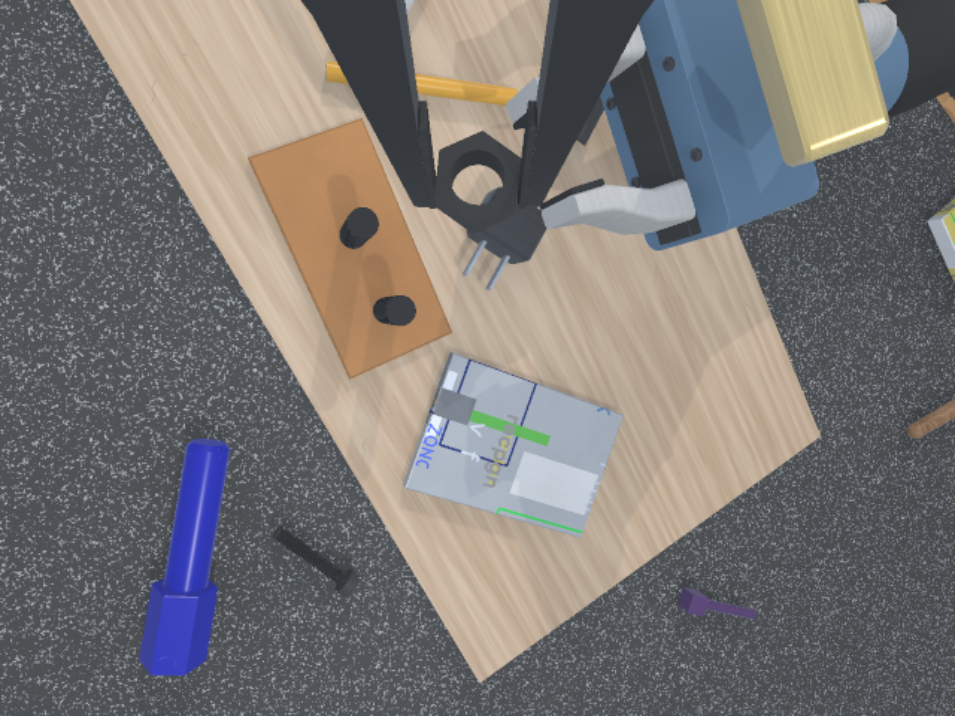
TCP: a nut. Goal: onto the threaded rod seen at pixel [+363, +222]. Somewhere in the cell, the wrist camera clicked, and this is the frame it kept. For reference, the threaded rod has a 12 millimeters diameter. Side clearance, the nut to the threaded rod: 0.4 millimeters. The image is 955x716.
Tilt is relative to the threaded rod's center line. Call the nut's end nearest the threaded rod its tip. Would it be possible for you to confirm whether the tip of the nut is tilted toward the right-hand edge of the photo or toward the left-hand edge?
It is tilted toward the right-hand edge.
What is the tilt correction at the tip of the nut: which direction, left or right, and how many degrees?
Left, 17°
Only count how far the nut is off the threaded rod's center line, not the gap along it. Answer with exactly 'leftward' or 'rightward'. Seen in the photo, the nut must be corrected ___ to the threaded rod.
leftward
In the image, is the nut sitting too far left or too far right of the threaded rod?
Right
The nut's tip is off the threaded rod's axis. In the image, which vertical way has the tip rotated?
Down
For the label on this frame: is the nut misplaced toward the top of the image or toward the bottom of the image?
Bottom
